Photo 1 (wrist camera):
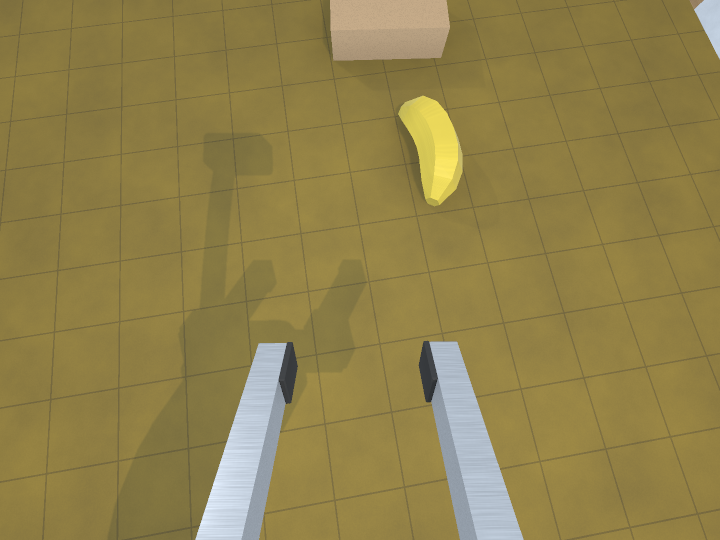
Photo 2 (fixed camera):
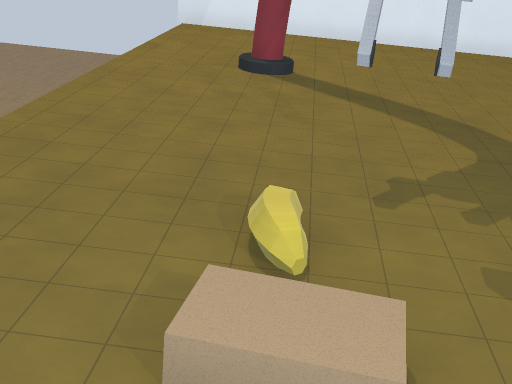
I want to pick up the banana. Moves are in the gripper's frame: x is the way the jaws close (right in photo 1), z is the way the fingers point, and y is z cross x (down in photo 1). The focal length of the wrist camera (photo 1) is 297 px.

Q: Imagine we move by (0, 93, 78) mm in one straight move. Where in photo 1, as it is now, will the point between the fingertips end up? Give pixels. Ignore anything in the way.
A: (358, 344)

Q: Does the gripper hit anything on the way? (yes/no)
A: yes

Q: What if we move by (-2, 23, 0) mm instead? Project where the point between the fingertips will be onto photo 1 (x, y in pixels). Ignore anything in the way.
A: (353, 383)

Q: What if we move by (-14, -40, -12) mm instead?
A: (312, 306)

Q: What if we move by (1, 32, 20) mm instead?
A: (360, 359)

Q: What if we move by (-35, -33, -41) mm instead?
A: (210, 411)

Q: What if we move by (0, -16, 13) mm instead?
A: (357, 303)

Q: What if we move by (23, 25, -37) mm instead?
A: (421, 478)

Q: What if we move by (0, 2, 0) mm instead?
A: (358, 356)

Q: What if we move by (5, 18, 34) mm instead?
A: (366, 321)
